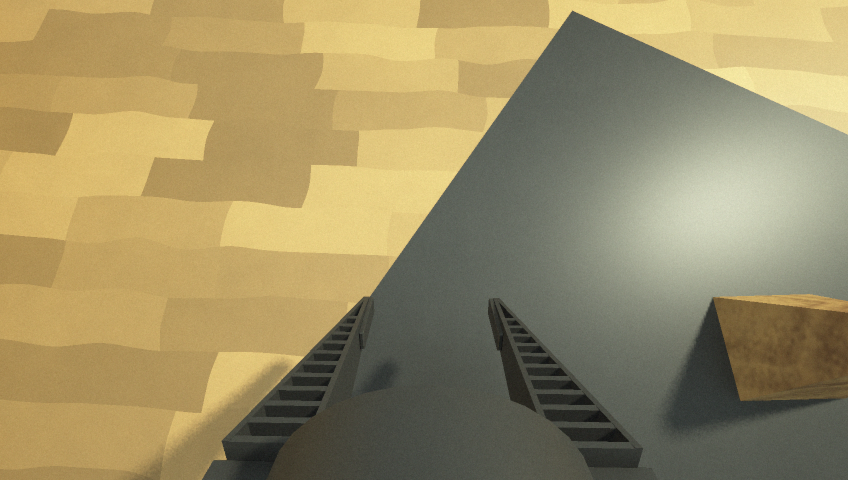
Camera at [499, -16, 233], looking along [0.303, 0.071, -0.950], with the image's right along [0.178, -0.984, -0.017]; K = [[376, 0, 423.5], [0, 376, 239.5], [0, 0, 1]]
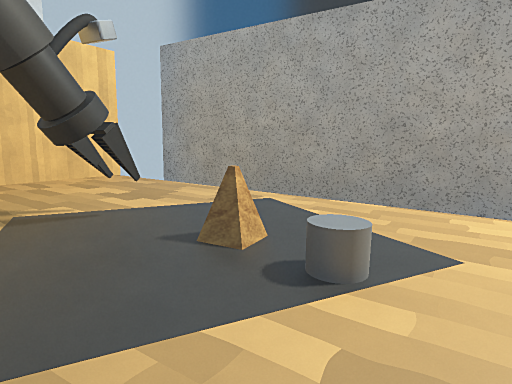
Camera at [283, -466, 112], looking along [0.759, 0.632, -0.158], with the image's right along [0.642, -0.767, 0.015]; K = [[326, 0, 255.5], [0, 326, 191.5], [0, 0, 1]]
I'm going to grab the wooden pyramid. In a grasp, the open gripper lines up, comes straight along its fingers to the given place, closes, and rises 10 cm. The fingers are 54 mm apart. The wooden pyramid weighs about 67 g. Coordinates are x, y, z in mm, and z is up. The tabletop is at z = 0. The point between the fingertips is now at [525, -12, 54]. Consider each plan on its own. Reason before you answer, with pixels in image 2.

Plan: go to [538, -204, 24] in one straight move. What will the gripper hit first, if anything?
Path of the gripper's tip: [124, 177] to [222, 217]
Height above the table: 54 mm to 24 mm
After 154 mm, a finger hits the wooden pyramid at [216, 213].
Answer: The wooden pyramid

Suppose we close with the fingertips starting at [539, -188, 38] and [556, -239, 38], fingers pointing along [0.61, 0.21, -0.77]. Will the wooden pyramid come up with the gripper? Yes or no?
Open fingertips: [212, 203] and [255, 207]
Their height above the table: 38 mm
Way in: clear.
The fingers overlap it by 28 mm from their tips.
Width at the pads: 37 mm
Once gripped, the pads press on it about 20° from head-on.
Weight: about 67 g
Center of mass: [233, 217]
The pads can hold that.
Answer: Yes

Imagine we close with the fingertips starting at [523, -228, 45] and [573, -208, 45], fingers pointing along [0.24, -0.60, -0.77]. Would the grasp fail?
Open fingertips: [227, 203] and [244, 195]
Their height above the table: 45 mm
Way in: clear.
The fingers overlap it by 26 mm from their tips.
Width at the pads: 32 mm
Once gripped, the pads press on it about 20° from head-on.
Weight: about 67 g
Center of mass: [233, 217]
The pads can hold that.
Answer: No

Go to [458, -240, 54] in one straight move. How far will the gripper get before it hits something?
Path of the gripper's tip: [124, 177] to [184, 205]
Height above the table: 54 mm to 54 mm
Nothing is in the way.
Answer: All the way

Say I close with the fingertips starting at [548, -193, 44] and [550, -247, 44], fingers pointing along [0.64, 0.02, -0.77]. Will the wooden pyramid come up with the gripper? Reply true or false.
Open fingertips: [221, 198] and [257, 204]
Their height above the table: 44 mm
Way in: clear.
The fingers overlap it by 26 mm from their tips.
Width at the pads: 34 mm
Once gripped, the pads press on it about 20° from head-on.
Weight: about 67 g
Center of mass: [233, 217]
The pads can hold that.
Answer: true
